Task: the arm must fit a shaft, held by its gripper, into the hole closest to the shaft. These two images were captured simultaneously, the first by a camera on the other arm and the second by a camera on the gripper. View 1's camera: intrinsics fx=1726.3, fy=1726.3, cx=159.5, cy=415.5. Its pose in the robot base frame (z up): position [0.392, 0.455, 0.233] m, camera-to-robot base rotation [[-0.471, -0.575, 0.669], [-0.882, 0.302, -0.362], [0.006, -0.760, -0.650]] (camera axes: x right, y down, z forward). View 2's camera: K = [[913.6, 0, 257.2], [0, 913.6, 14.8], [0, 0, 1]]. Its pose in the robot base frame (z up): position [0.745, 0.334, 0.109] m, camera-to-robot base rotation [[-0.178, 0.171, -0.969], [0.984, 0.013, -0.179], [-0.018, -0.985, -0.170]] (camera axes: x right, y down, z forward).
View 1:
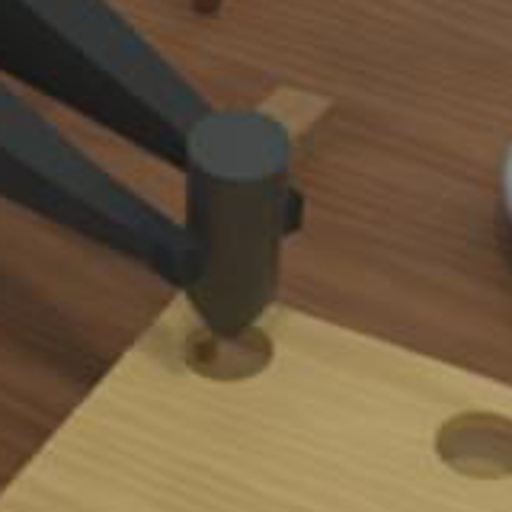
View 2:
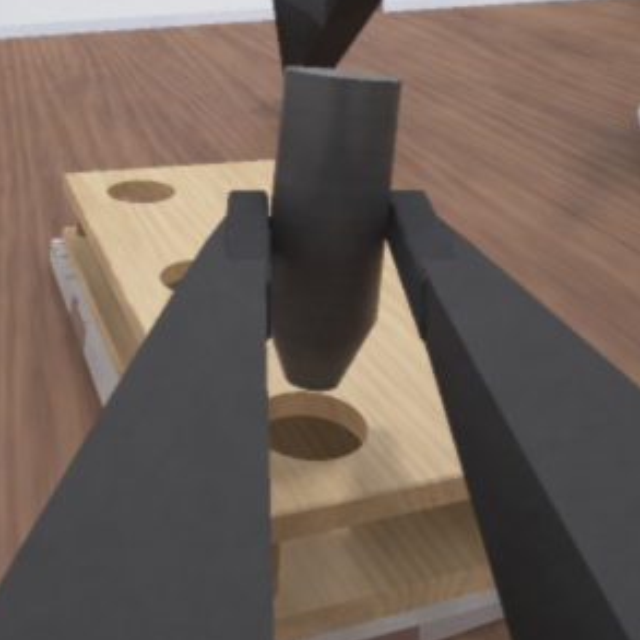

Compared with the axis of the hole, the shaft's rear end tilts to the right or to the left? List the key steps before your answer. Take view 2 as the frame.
Tip at x=311, y=379
30 mm back along its center line: x=331, y=182
If it were straight, that would be at x=323, y=189
The difference has a component of 7.7 px to the right
At about 6.75 px/mm, that's 7.7 / 6.75 = 1.1 mm
Its rear end leans asin(1.1 / 30) = 2° that way, so its tip points to the left
Answer: Right
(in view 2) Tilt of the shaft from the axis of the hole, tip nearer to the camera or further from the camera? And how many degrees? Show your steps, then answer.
If it were straight, the shaft would be seen about 60° from end-on
It's seen about 68° from end-on
Its rear end leans 68 - 60 = 8° further from the camera, so its tip points nearer to the camera
Answer: Nearer, 8 degrees
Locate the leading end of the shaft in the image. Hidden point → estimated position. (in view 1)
x=227, y=322
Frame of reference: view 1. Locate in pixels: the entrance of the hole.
x=227, y=350
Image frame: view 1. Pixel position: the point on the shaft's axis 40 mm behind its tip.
x=237, y=171
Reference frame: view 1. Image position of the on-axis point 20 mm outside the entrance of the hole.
x=227, y=270
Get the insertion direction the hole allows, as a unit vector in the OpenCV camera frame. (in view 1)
[0.03, 0.72, 0.70]
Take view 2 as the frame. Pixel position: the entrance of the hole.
x=308, y=424
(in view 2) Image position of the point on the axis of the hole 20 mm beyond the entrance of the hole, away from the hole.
x=316, y=300
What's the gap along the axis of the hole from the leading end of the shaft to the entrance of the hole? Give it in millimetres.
7.2 mm
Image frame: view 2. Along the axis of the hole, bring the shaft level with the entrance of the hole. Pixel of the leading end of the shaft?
x=308, y=424
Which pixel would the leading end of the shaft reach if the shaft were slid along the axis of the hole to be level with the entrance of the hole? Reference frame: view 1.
x=227, y=350
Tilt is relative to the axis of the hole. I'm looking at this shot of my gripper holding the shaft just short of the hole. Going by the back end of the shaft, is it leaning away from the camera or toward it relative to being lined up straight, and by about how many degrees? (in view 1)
Toward the camera, 8°
